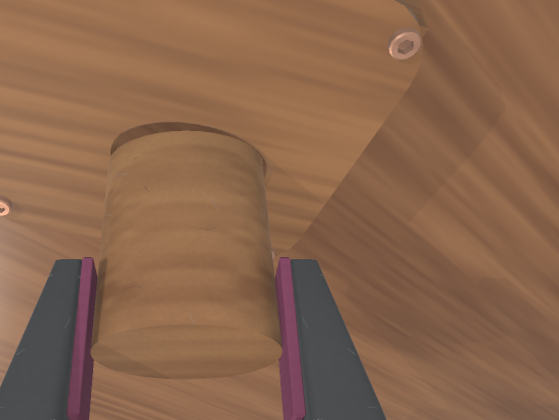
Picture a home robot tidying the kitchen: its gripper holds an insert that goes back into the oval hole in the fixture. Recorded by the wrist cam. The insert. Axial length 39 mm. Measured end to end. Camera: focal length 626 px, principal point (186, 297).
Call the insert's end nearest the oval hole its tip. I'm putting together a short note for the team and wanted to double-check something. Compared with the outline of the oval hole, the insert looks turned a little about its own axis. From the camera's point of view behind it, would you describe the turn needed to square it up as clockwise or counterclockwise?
Clockwise
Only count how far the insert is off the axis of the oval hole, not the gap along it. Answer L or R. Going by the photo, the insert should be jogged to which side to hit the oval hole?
R
